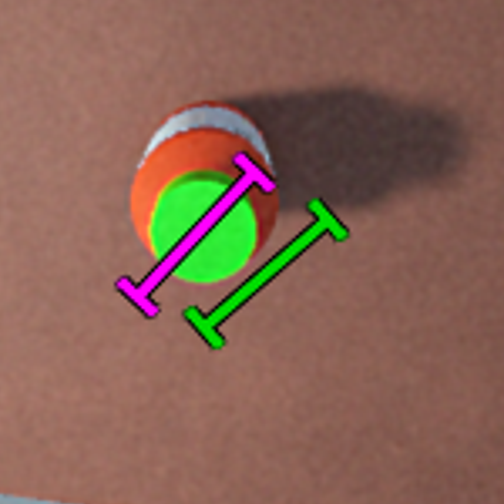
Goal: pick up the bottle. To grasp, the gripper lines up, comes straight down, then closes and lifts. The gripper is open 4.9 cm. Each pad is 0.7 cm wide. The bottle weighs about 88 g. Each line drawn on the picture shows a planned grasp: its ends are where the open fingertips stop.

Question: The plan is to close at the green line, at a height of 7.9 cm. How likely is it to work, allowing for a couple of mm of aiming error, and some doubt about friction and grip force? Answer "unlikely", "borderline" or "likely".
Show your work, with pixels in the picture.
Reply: Open fingertips: (204, 327) and (327, 219)
Way in: clear.
Between the pads: nothing. They close 0.8 cm to the side of it.
Answer: unlikely
